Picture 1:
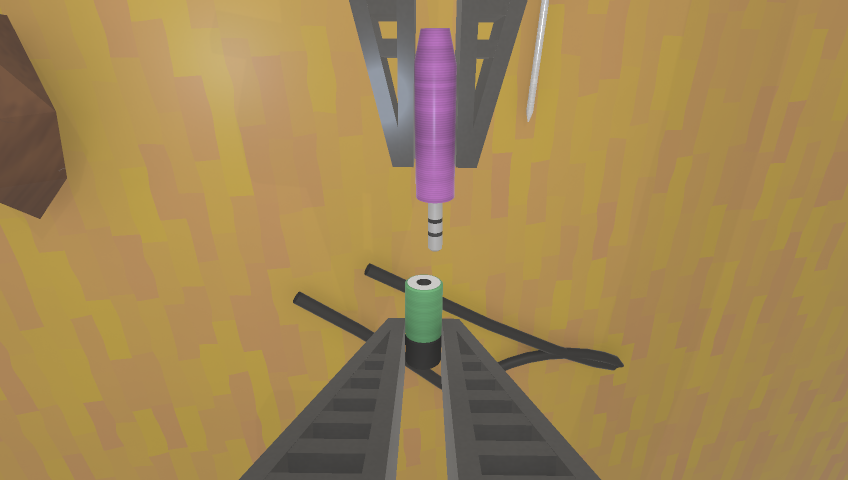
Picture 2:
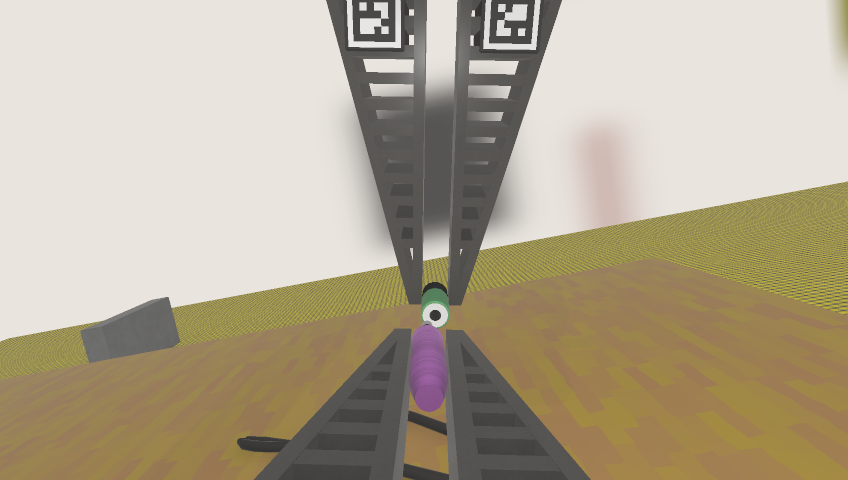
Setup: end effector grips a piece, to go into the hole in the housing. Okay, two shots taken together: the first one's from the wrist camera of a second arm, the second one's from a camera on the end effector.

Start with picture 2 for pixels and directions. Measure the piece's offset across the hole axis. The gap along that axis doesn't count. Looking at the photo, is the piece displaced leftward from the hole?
Yes

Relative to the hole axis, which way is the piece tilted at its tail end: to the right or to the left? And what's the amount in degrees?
1 deg right

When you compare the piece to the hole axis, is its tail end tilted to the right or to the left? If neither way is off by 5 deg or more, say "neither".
neither

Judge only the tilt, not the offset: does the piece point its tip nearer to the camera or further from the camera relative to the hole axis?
further
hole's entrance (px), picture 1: (423, 282)
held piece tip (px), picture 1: (435, 249)
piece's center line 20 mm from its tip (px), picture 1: (435, 171)
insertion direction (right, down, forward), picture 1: [-0.01, 0.93, 0.37]
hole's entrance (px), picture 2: (435, 315)
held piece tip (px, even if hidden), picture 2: (426, 325)
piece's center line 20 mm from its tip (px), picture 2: (427, 347)
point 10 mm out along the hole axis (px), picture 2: (435, 326)
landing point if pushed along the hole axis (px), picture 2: (427, 315)
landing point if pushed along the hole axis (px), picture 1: (434, 282)
